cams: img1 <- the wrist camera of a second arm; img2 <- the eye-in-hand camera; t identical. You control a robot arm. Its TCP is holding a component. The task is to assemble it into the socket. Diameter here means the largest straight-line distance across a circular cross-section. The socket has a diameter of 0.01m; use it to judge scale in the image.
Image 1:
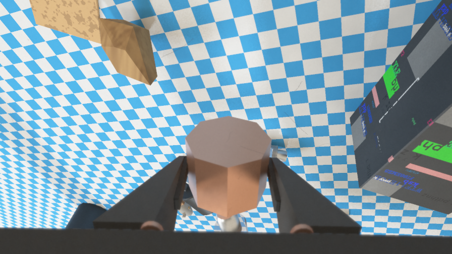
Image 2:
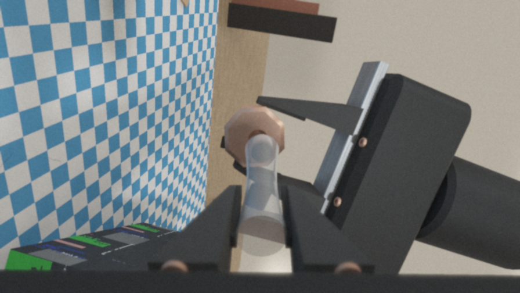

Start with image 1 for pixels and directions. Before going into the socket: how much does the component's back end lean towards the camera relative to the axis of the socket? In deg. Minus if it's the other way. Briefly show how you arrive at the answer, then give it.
Tip at [225, 212]
10 mm back along its center line: [231, 227]
If it were straight, that would be at [225, 226]
The difference has a component of 1.2 px closer to the camera
At about 1.83 px/mm, that's 1.2 / 1.83 = 0.7 mm
Its back end leans asin(0.7 / 10) = 4° that way, so its tip points farther from the camera
Answer: +4
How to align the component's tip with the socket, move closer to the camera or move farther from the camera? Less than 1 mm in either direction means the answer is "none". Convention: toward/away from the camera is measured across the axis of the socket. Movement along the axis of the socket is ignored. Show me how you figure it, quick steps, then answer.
Tip at [225, 212], socket at [227, 193]
Gap along the axis ≈ 10.4 mm
Pushed straight in, it lands at [225, 195]
Its miss has a component of 2.7 px closer to the camera
Scale that way ≈ 1.76 px/mm
Offset = 2.7 / 1.76 = 1.5 mm
Answer: Farther
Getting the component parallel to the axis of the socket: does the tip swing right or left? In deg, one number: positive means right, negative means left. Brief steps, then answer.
Tip at [225, 212]
10 mm back along its center line: [231, 227]
If it were straight, that would be at [225, 226]
The difference has a component of 5.7 px right
At about 2.18 px/mm, that's 5.7 / 2.18 = 2.6 mm
Its back end leans asin(2.6 / 10) = 15° that way, so its tip points left
Answer: +15
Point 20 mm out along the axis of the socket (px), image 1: [227, 223]
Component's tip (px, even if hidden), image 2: [262, 142]
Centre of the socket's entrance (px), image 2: [258, 139]
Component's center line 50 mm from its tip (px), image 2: [261, 203]
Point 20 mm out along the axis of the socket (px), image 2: [258, 146]
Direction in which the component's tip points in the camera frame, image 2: [0.01, -0.42, 0.91]
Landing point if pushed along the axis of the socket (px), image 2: [261, 139]
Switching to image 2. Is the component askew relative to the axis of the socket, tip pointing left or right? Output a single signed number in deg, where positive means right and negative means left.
+2
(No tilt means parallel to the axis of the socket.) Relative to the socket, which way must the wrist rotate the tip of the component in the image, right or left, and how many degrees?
Left, 2 degrees
